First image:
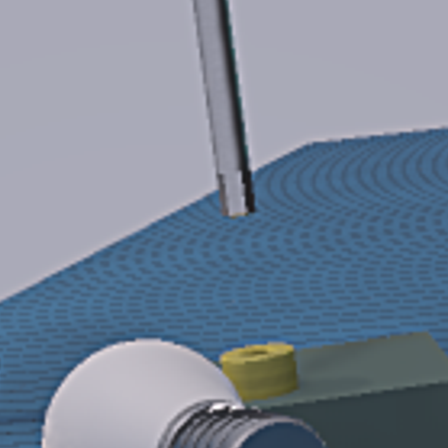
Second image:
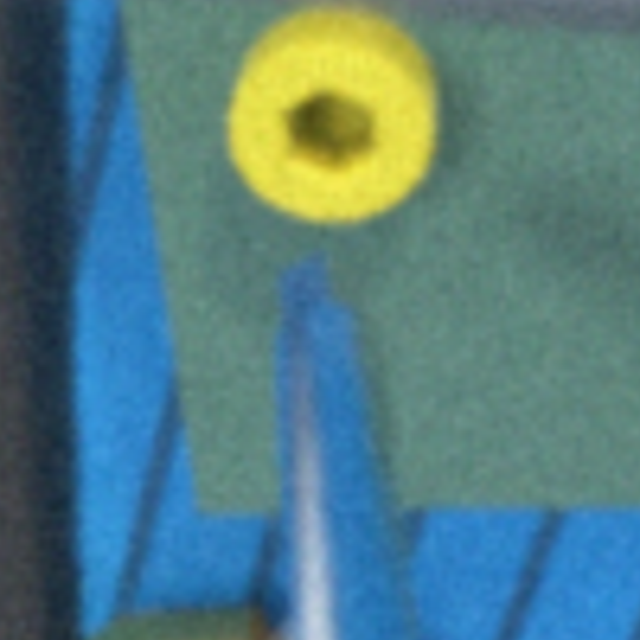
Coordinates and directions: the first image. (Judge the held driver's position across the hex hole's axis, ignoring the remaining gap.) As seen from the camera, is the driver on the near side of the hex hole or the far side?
far
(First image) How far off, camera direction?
1.7 mm too far from the camera.
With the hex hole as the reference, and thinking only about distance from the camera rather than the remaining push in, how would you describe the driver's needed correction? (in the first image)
Closer to the camera
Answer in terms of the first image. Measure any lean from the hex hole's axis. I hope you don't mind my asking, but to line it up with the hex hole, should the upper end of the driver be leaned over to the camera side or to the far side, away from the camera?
Camera side
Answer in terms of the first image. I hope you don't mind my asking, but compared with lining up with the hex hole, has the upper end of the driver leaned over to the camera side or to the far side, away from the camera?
Far side
